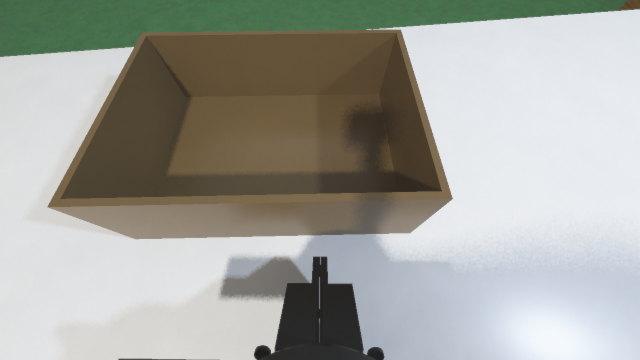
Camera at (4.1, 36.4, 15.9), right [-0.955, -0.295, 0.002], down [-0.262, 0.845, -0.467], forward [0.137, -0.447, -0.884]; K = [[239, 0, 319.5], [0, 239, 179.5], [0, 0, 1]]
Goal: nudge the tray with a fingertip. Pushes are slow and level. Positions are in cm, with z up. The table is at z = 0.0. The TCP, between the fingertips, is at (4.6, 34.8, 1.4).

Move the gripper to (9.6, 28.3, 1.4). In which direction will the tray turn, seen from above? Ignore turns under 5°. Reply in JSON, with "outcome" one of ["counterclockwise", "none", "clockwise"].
{"outcome": "none"}
